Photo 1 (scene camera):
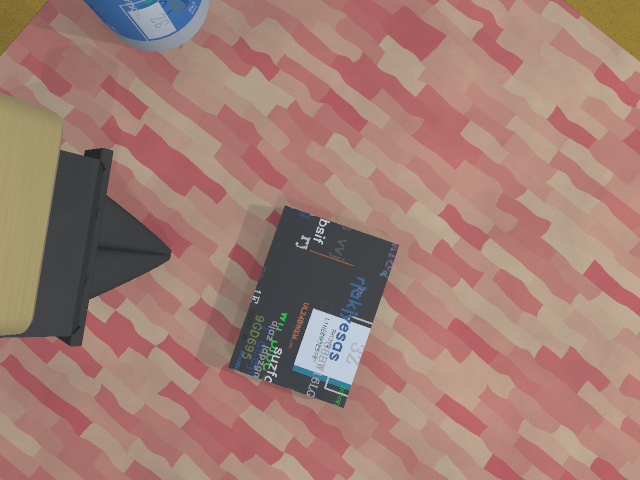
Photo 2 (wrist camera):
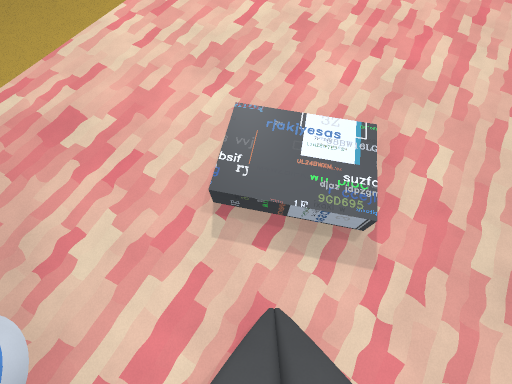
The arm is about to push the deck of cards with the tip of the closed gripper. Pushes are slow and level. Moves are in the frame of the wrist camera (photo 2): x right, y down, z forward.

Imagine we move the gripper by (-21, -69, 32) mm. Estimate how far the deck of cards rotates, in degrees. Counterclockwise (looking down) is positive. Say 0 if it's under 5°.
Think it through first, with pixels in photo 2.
The push goes from (273, 311) to (238, 182).
In photo 2, it goes mostly up.
The center of mass is at (296, 162).
The push's line passes left of the center of mass.
Pushing up, left of the center of mass, turns it clockwise.
Answer: -14
